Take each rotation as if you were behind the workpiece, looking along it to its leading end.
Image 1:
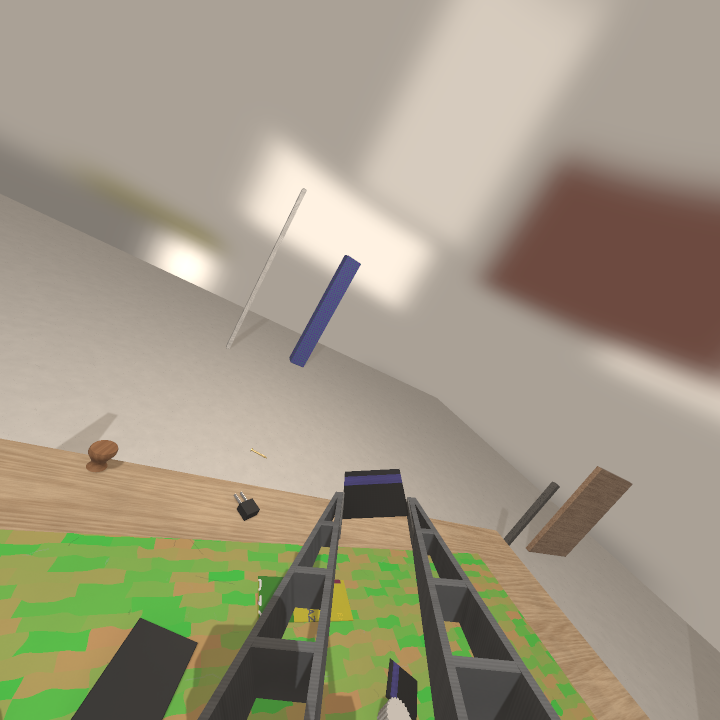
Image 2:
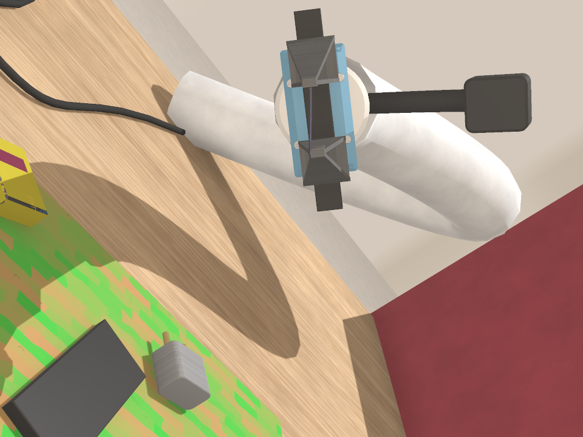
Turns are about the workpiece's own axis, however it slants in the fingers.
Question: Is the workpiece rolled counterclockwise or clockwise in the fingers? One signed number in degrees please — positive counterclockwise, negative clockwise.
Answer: 7
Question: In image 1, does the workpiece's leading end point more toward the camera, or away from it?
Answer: Away
